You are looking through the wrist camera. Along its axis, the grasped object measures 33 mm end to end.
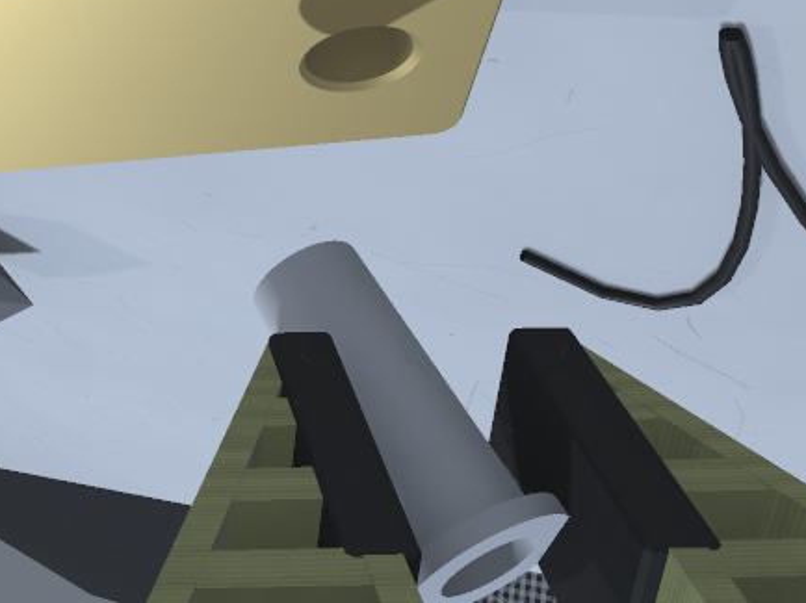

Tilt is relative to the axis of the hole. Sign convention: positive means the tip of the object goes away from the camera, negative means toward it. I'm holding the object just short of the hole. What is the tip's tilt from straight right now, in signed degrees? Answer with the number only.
5
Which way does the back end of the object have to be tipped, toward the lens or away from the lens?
Away from the lens
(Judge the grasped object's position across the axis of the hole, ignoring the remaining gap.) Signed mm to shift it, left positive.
-13 mm
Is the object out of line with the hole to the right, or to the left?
left
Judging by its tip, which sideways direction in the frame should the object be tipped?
Right
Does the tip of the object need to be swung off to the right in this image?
Yes.
